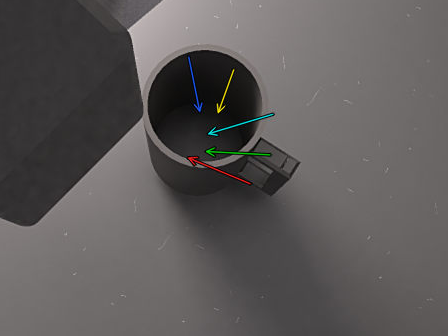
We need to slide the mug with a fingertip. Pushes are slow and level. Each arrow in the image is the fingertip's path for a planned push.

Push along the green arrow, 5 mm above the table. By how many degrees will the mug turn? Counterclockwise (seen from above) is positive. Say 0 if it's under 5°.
0
